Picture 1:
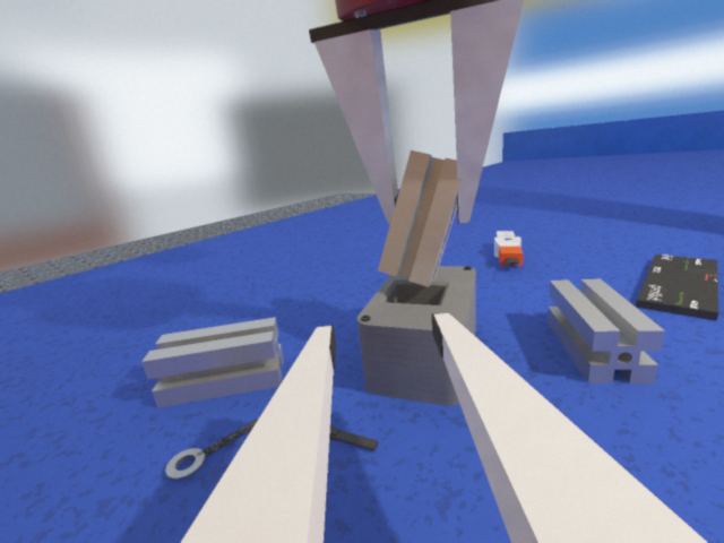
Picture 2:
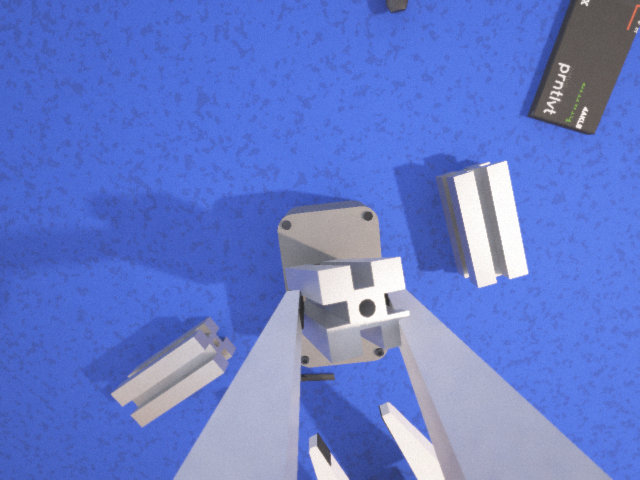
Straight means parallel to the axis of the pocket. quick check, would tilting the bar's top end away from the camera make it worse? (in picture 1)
yes
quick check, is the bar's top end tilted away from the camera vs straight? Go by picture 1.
yes
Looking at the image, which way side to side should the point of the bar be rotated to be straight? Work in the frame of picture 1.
Right
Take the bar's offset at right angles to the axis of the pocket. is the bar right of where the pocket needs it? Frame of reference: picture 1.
no
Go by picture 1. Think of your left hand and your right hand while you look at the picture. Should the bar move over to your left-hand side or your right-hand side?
It should move over to the right-hand side.
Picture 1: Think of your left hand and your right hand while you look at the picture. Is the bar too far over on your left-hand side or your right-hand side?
It's too far over on the left-hand side.
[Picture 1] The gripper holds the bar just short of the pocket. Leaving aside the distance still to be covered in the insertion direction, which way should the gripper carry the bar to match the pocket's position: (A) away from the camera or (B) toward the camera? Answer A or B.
B
